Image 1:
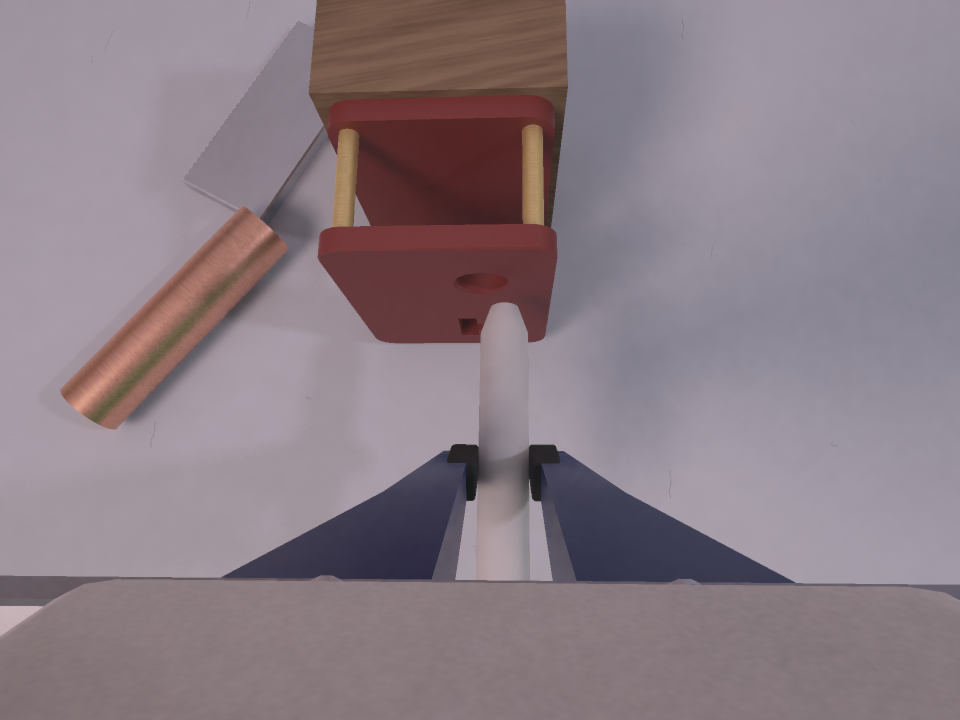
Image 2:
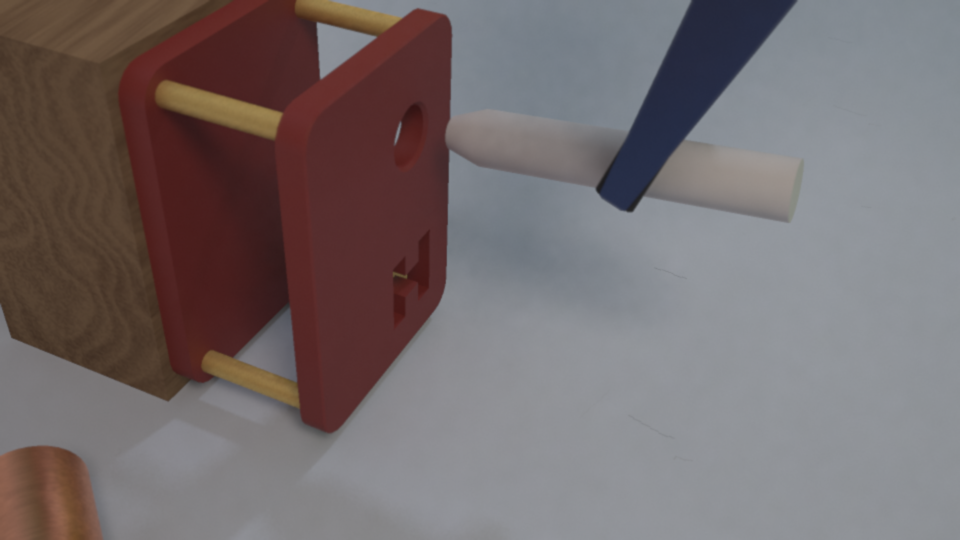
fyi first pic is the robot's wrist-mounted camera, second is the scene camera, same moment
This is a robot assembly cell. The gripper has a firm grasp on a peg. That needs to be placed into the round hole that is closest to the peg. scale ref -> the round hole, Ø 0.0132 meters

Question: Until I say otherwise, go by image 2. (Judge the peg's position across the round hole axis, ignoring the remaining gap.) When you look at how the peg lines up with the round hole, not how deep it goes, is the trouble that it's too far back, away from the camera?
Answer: Yes

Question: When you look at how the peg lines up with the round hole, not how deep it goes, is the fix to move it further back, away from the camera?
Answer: No

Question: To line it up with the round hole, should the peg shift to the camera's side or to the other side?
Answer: the camera's side

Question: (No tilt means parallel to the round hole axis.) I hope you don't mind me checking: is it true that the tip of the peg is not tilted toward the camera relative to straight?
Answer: Yes

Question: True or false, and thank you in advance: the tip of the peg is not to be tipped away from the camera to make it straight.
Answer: True

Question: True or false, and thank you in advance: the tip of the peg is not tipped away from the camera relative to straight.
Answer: False

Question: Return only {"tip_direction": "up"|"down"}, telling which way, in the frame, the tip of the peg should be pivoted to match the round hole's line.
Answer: {"tip_direction": "up"}

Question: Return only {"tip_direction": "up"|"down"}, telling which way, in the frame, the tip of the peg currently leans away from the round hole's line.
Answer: {"tip_direction": "down"}

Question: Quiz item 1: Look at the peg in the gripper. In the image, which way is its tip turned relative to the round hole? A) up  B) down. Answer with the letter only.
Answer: B

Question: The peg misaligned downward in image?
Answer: No

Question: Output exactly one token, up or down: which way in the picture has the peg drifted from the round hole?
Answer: up

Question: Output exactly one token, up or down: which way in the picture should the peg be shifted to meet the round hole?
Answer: down
